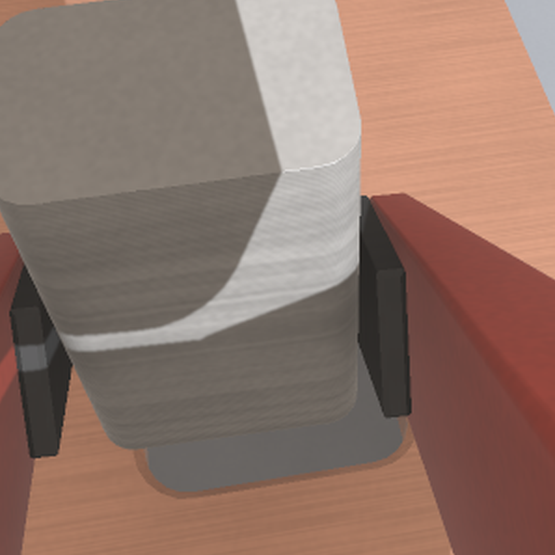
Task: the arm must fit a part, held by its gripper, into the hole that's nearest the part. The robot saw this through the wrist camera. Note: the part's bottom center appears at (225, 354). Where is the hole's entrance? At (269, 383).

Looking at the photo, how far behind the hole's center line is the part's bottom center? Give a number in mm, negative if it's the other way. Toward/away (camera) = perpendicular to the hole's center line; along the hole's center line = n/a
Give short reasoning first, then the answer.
Bottom at (225, 354), hole at (269, 383)
Gap along the axis ≈ 8.9 mm
Pushed straight in, it lands at (228, 393)
Its miss has a component of 7.8 px toward the viewer
Scale that way ≈ 8.69 px/mm
Offset = 7.8 / 8.69 = 0.9 mm
Final answer: -0.9
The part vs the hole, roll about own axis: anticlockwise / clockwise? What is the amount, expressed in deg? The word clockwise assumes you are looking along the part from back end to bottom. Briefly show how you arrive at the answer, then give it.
Across its bottom, its midline runs from (101, 370) to (348, 337)
Matched to the hole, that would run from (101, 376) to (347, 332)
So it's rolled about 3° clockwise
Final answer: 3° clockwise
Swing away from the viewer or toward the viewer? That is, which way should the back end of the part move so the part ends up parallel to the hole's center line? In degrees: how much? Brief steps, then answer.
Bottom at (225, 354)
30 mm back along its center line: (192, 198)
If it were straight, that would be at (211, 179)
The difference has a component of 17.7 px toward the viewer
At about 10.1 px/mm, that's 17.7 / 10.1 = 1.8 mm
Its back end leans asin(1.8 / 30) = 3° that way, so its bottom points away from the viewer
Final answer: 3° away
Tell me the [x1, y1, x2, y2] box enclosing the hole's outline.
[132, 285, 418, 494]
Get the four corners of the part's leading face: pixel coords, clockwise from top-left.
(99, 294), (335, 263), (362, 418), (103, 454)
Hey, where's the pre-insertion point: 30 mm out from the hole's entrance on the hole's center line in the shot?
(266, 228)
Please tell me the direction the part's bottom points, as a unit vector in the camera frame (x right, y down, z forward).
[0.06, 0.62, 0.78]
